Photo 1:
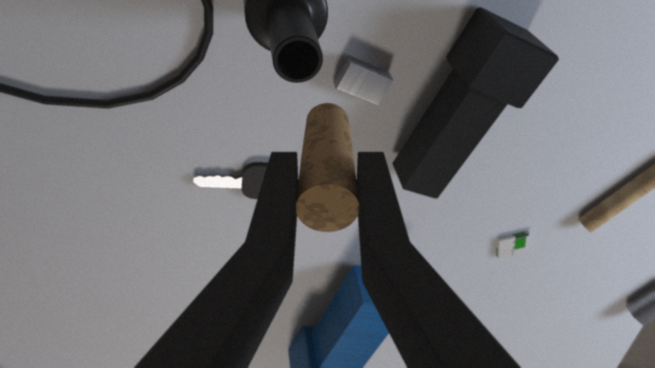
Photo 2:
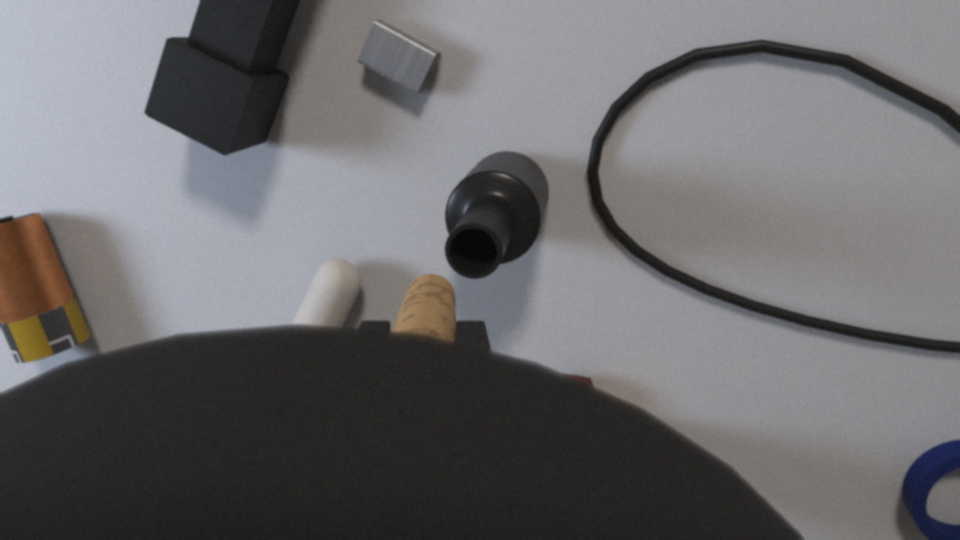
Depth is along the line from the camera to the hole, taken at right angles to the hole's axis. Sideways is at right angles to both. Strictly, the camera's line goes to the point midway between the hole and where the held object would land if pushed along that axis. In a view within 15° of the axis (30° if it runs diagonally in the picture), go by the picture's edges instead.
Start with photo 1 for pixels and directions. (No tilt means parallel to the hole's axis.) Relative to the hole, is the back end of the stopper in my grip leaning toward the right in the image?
No
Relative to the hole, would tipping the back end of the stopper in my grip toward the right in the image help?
Yes
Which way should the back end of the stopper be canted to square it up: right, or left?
It should be canted right.
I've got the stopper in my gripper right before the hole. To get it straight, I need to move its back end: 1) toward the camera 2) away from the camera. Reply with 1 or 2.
2
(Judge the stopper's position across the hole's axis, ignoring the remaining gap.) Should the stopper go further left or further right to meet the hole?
left
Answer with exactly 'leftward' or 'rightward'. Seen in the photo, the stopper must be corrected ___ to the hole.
leftward
